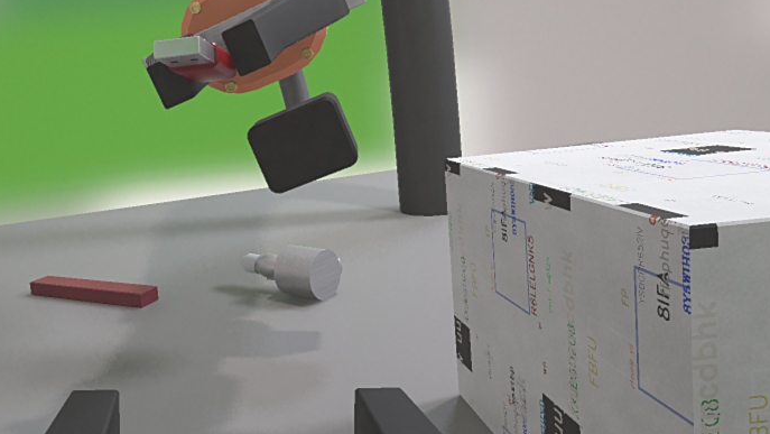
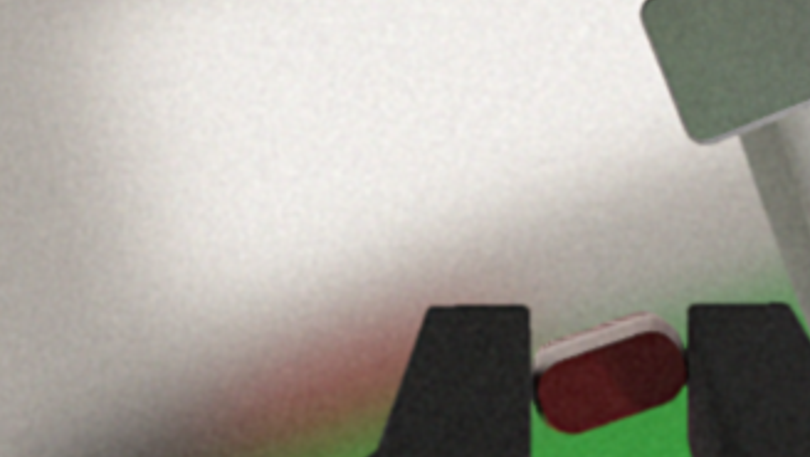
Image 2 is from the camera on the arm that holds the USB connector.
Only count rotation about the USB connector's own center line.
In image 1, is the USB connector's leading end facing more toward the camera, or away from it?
toward

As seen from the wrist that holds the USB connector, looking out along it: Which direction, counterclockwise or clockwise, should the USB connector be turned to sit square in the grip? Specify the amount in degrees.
17.5° clockwise

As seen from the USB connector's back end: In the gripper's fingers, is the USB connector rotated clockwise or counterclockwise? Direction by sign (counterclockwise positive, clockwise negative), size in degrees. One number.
17.5

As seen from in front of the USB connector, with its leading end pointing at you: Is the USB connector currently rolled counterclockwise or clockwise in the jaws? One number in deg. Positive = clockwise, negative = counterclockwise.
17.5

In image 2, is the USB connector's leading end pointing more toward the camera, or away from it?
away

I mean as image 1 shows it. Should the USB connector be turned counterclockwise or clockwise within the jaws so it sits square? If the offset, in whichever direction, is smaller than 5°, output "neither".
counterclockwise
